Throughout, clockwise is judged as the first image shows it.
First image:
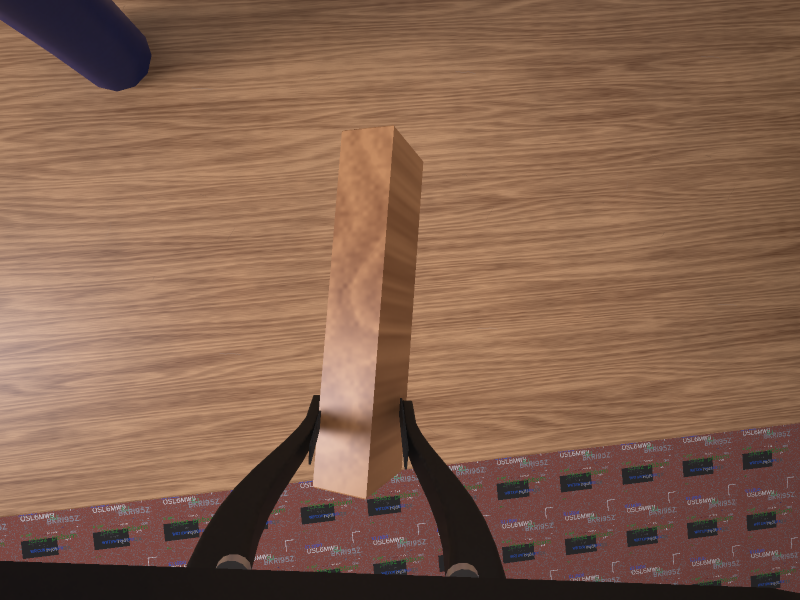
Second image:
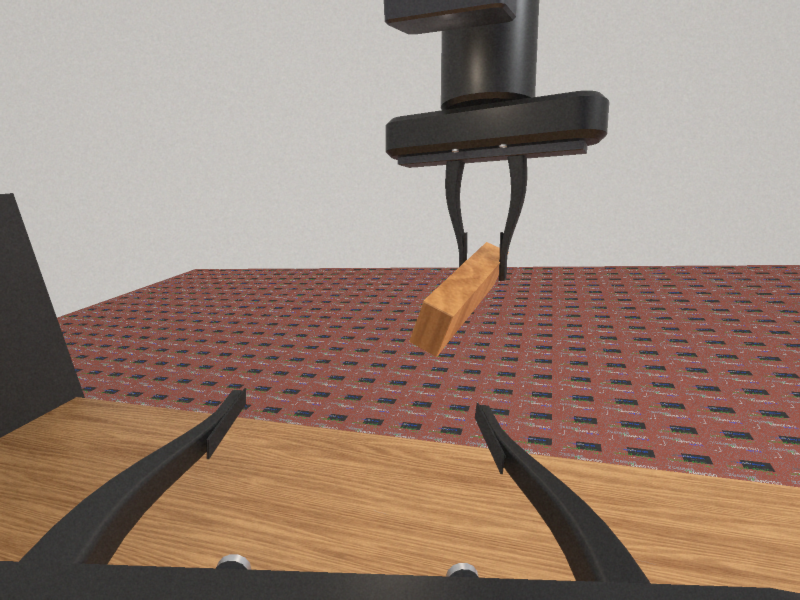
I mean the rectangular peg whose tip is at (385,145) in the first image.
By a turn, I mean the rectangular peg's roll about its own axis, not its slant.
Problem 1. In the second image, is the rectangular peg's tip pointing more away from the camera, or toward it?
toward

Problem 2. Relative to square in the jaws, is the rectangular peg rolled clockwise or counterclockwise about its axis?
counterclockwise

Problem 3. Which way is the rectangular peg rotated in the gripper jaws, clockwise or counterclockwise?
counterclockwise
